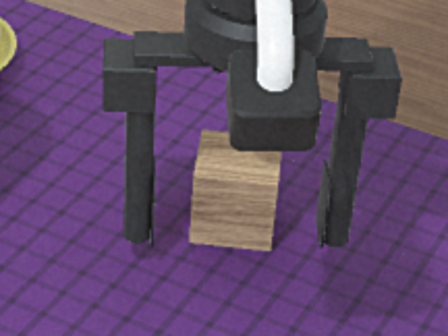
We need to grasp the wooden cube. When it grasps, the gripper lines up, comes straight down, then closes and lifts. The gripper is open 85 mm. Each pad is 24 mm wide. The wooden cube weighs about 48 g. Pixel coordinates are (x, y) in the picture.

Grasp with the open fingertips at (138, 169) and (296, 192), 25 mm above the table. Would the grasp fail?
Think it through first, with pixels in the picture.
Way in: clear.
The fingers overlap it by 18 mm from their tips.
Width at the pads: 42 mm
Once gripped, the pads press on it head-on.
Weight: about 48 g
Center of mass: (236, 190), 1 mm horizontally from the middle of where it's gripped
The pads can hold that.
Answer: No
